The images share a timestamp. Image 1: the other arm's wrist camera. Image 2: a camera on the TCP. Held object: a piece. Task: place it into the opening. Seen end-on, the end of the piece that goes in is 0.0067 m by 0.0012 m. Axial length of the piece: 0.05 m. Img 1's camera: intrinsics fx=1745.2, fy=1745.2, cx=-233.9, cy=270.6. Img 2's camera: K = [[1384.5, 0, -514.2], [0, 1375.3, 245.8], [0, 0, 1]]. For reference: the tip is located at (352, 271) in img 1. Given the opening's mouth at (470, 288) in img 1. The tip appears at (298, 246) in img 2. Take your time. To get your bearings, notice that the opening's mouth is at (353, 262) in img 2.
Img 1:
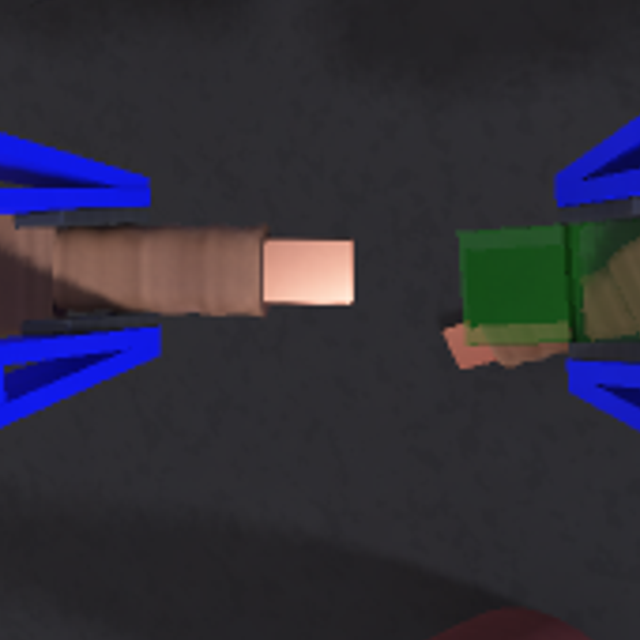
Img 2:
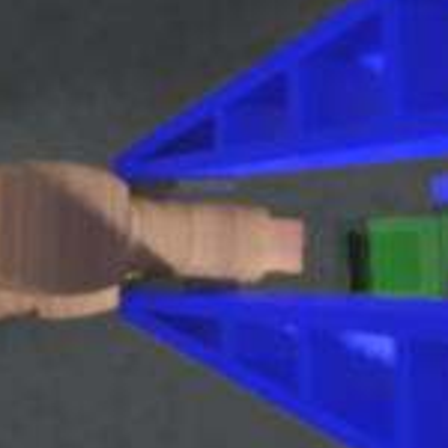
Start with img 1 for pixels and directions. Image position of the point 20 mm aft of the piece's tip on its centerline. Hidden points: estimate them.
(160, 269)
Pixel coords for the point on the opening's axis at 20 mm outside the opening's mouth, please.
(280, 298)
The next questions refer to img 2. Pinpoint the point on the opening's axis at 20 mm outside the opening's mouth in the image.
(213, 267)
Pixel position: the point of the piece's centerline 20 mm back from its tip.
(179, 238)
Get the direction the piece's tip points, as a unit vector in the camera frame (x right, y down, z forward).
[0.93, 0.05, 0.36]
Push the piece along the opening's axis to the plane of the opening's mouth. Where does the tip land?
(373, 243)
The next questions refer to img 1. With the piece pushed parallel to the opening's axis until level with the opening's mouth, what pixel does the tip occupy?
(458, 265)
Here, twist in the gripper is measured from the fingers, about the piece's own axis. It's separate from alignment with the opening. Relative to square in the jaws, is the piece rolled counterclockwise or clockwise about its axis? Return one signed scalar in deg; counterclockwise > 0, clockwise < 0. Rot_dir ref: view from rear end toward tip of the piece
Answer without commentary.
0
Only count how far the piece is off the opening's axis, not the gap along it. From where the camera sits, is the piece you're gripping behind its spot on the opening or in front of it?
In front
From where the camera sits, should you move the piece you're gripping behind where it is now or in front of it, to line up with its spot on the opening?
Behind
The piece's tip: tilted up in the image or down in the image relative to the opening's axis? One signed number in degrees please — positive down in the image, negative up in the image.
4
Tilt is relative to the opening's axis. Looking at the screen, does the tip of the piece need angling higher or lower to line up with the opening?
Higher
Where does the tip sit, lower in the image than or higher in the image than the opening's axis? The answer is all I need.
Higher
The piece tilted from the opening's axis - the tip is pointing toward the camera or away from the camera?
Away
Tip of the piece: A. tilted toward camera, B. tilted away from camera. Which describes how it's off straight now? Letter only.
B
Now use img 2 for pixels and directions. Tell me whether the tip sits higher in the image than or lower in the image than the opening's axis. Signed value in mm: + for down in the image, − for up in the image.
-2.3
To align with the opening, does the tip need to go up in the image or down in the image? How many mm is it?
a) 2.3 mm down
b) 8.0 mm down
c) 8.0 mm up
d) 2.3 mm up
a
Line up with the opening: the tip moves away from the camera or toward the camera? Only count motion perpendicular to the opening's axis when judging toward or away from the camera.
Away
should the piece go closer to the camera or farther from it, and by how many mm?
farther from the camera, 3.6 mm
